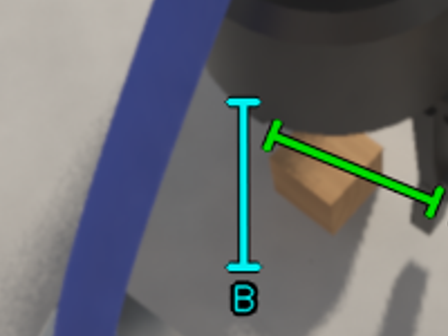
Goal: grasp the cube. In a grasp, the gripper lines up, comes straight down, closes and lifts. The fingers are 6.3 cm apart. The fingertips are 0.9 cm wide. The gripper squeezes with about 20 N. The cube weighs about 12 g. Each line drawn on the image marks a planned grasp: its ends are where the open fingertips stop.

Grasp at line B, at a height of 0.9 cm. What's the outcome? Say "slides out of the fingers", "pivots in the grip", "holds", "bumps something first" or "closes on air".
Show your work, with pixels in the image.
Open fingertips: (243, 102) and (243, 267)
Way in: clear.
Between the pads: nothing. They close 0.6 cm to the side of it.
Answer: closes on air
